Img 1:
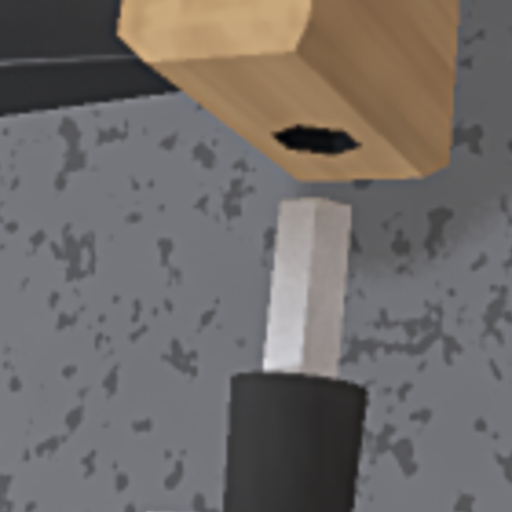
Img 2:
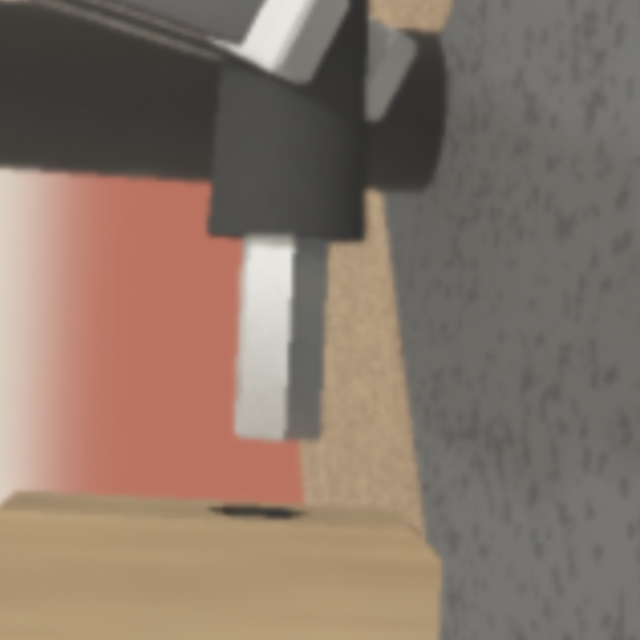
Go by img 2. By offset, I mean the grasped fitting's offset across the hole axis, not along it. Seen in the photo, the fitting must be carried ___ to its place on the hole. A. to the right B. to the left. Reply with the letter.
B
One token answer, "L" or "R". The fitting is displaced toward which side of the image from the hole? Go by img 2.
R
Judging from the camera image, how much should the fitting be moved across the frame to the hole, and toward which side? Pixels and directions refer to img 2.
1 mm toward the left
